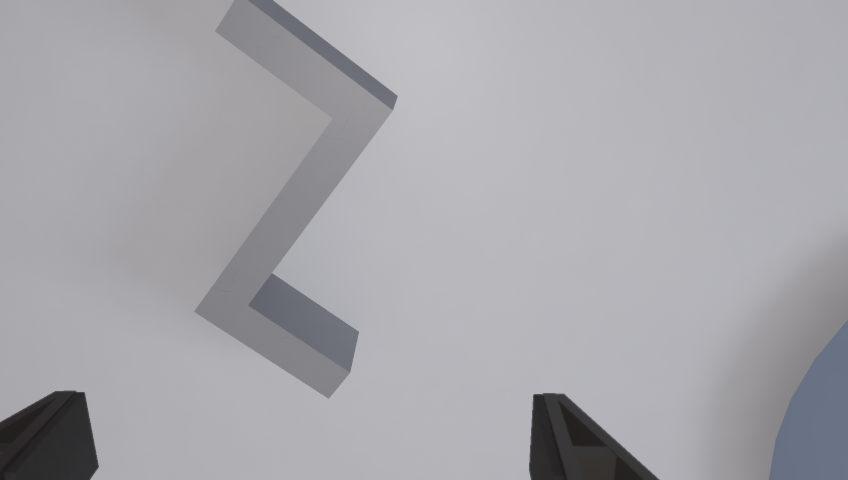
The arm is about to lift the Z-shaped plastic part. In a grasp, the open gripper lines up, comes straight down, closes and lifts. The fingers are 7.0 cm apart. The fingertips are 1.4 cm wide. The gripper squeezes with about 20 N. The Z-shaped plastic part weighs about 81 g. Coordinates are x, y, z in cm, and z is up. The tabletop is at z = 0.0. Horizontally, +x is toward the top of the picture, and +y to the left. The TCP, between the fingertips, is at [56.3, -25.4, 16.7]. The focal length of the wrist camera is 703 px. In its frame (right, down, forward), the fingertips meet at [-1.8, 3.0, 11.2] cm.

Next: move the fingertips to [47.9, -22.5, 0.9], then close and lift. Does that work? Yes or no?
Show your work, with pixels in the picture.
Open fingertips: [229, 375] and [399, 376]
Their height above the table: 0.9 cm
Way in: clear.
The fingers overlap it by 2.4 cm from their tips.
They meet a corner or a slope.
That's too steep for friction to hold.
Answer: No
